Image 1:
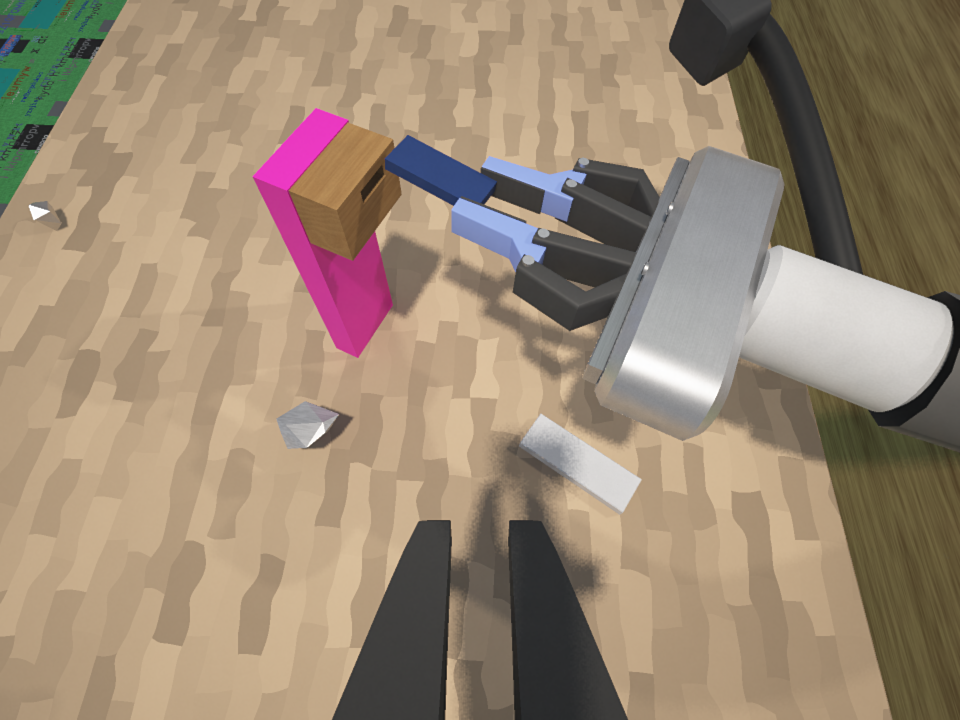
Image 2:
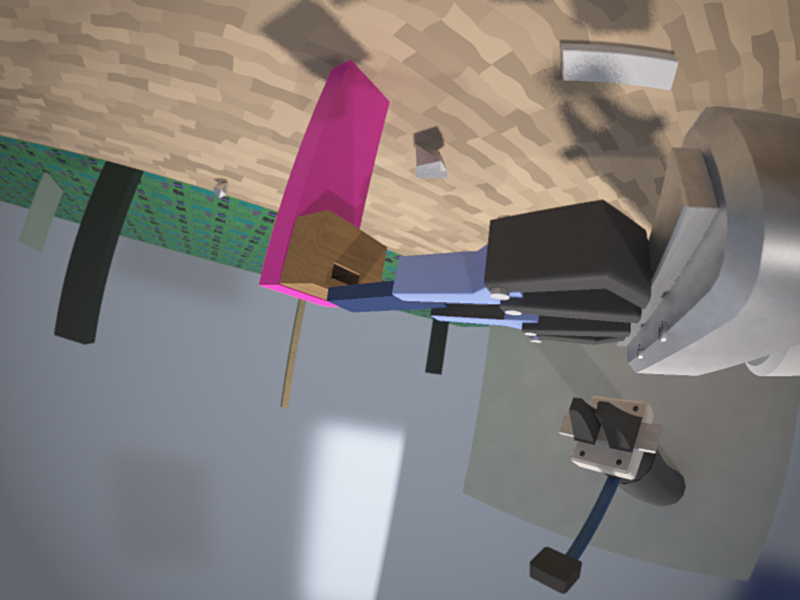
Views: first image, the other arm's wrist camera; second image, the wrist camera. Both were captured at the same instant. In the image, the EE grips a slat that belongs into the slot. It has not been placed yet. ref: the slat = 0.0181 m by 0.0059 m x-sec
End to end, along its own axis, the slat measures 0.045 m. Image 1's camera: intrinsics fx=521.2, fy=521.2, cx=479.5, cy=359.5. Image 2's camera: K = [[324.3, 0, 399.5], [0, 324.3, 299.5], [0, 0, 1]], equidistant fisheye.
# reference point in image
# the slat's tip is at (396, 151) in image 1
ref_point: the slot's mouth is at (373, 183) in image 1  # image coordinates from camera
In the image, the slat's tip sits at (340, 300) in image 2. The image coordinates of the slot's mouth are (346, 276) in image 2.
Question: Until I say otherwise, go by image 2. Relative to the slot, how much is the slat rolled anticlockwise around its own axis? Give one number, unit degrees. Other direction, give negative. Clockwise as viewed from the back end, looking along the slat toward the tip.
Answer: -3
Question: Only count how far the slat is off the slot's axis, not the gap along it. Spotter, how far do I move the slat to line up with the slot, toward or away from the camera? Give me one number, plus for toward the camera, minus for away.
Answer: -13 mm
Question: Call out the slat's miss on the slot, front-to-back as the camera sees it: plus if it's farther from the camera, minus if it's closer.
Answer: -13 mm
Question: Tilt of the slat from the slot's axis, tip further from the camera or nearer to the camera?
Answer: nearer
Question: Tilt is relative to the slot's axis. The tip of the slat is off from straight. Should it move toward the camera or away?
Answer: away
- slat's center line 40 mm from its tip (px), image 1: (475, 193)
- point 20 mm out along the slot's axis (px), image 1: (412, 198)
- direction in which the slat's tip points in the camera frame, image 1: [-0.86, -0.49, 0.10]
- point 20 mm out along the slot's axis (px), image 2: (380, 275)
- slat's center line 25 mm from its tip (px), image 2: (390, 296)
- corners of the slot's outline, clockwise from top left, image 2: (334, 263), (360, 275), (357, 288), (331, 277)
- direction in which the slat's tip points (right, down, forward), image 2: [-0.88, 0.06, 0.47]
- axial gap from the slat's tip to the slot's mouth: 8 mm
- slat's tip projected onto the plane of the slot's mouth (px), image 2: (327, 299)
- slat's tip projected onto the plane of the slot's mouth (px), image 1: (379, 145)
